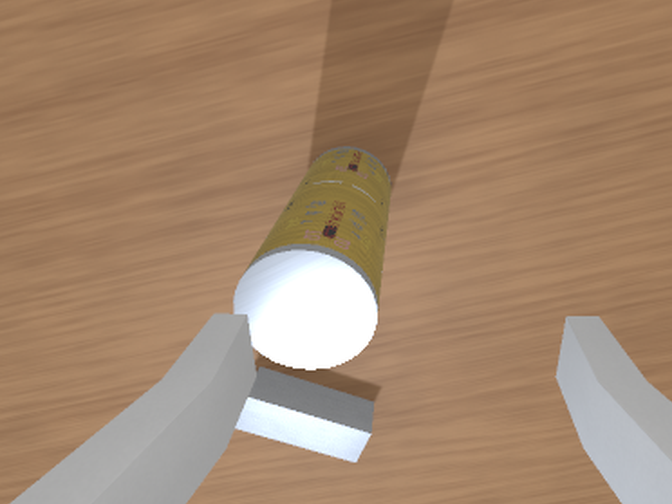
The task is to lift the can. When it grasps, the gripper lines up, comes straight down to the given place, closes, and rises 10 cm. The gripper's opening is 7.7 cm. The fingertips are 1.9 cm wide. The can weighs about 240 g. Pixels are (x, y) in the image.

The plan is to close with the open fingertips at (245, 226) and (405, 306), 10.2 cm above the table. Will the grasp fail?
No
